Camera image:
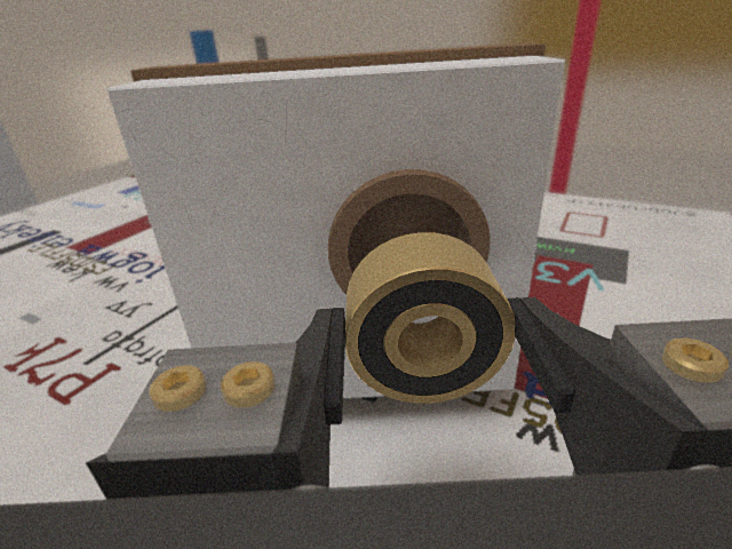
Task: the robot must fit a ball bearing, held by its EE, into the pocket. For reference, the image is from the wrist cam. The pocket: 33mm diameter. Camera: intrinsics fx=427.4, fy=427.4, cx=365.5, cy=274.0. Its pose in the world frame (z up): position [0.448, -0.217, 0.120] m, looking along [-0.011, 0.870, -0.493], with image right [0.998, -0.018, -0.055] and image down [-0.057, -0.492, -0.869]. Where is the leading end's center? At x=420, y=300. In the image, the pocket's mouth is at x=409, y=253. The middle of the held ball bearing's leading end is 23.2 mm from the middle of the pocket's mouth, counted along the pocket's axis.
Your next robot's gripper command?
It's lined up and straight, so slide it straight in.
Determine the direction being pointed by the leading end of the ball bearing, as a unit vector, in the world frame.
[0.00, 1.00, 0.00]
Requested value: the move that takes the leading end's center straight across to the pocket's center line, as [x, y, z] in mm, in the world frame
[0.0, 0.0, 0.0]
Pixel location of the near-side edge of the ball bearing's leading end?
x=404, y=235
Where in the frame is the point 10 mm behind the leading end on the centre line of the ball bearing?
x=426, y=327
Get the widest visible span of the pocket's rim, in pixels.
124
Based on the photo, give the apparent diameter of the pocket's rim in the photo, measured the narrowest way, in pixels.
109
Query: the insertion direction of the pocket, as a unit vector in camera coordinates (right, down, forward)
[-0.02, -0.49, 0.87]
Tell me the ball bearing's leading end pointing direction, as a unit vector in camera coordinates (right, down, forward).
[-0.02, -0.49, 0.87]
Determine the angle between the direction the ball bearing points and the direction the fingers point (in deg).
0
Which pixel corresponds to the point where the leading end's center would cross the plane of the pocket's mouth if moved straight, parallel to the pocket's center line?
x=409, y=253
